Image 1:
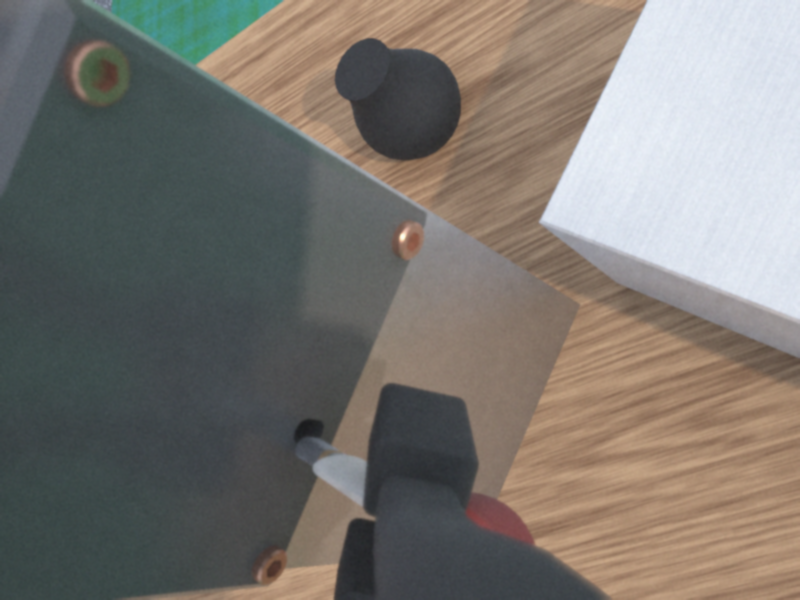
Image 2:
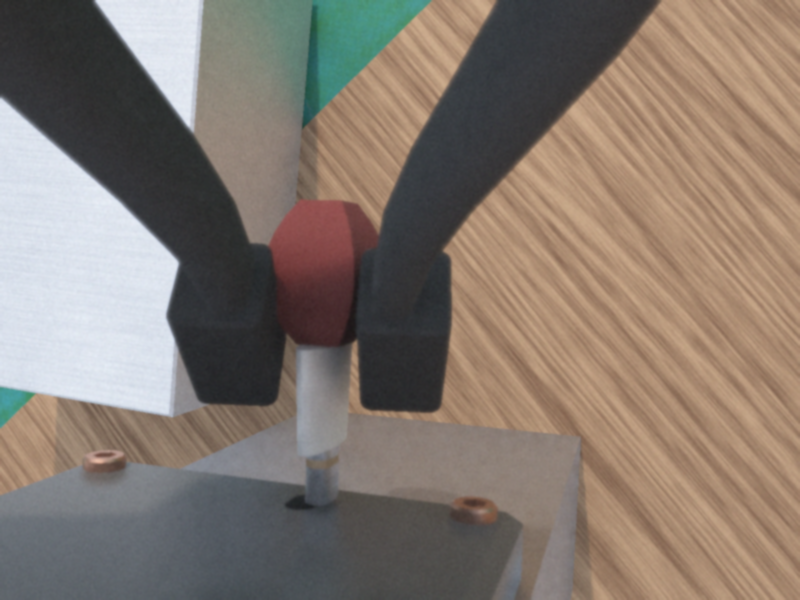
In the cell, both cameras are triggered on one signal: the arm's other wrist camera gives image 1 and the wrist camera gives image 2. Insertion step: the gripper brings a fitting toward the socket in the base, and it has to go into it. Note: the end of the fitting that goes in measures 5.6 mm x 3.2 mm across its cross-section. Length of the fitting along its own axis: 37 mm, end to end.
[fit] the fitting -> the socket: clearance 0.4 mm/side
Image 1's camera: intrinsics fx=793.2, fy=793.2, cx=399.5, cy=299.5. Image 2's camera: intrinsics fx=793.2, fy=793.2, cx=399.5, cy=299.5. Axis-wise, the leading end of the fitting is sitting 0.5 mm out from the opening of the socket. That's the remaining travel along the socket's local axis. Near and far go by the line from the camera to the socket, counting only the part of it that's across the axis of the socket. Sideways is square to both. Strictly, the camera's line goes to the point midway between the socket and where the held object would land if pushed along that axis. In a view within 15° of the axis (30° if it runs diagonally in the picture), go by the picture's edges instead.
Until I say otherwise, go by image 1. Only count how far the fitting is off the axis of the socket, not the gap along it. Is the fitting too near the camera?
No
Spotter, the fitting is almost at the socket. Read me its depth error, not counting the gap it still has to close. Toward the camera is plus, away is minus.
-1.1 mm
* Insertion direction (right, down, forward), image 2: [-0.04, 1.00, 0.06]
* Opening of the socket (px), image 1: [309, 431]
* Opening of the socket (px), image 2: [304, 502]
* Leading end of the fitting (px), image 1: [308, 447]
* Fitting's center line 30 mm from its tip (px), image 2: [328, 261]
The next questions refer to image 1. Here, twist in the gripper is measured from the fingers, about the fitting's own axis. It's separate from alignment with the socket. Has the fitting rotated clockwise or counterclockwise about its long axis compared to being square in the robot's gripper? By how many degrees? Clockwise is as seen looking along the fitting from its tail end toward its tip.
Clockwise, 16°
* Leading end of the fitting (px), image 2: [321, 498]
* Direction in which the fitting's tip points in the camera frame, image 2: [-0.03, 1.00, 0.06]
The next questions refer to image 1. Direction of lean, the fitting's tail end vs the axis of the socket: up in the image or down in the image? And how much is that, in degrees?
0°
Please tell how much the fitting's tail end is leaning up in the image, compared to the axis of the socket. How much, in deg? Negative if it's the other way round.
0
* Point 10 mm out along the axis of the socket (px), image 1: [357, 461]
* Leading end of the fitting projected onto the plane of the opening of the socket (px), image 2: [321, 503]
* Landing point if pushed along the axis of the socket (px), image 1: [305, 445]
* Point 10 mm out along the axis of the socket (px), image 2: [306, 424]
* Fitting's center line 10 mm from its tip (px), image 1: [357, 477]
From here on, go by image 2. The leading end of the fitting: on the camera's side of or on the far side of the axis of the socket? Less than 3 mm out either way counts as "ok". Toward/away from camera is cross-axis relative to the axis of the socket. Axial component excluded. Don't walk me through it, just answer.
ok
